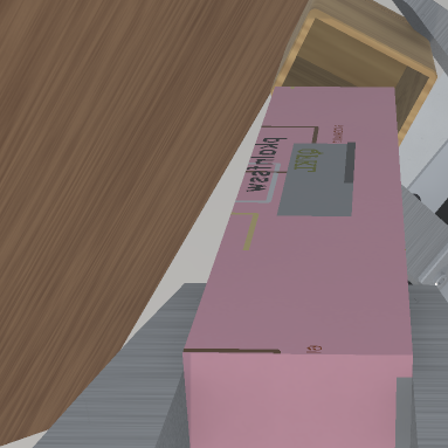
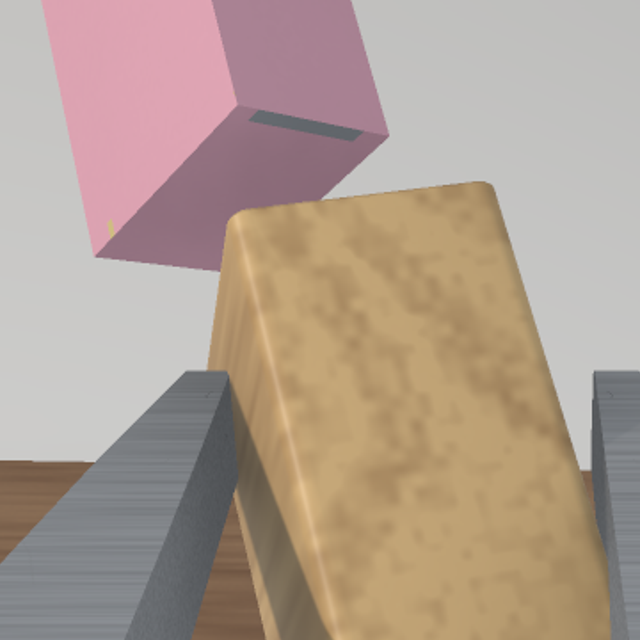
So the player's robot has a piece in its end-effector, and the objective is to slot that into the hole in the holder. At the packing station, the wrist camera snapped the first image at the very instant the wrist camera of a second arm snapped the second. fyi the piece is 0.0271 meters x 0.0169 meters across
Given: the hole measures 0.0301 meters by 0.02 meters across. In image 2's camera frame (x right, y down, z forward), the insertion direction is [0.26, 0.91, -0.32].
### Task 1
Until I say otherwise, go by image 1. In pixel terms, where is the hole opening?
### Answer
x=353, y=85

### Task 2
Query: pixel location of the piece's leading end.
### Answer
x=335, y=123

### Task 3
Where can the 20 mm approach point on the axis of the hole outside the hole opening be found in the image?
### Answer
x=351, y=108

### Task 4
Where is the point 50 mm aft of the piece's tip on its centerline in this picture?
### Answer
x=325, y=200

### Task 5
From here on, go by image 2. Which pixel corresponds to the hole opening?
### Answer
x=339, y=284

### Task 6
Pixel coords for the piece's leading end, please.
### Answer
x=238, y=197

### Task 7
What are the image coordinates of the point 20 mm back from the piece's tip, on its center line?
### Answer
x=197, y=25

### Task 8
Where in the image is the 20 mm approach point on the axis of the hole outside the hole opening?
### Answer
x=292, y=106

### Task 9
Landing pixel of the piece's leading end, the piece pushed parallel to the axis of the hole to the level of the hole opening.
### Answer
x=263, y=299

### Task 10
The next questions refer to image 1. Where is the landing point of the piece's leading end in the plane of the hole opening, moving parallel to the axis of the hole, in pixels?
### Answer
x=336, y=109

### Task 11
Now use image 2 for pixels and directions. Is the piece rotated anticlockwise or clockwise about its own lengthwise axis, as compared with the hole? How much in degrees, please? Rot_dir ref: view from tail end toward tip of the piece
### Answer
Anticlockwise, 27.2°

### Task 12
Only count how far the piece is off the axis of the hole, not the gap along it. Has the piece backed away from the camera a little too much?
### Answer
No

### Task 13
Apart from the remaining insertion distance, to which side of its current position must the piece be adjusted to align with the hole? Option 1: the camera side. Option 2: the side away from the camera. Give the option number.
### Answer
2

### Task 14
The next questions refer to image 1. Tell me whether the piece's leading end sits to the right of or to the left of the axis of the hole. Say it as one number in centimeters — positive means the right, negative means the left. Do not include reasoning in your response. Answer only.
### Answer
-0.3
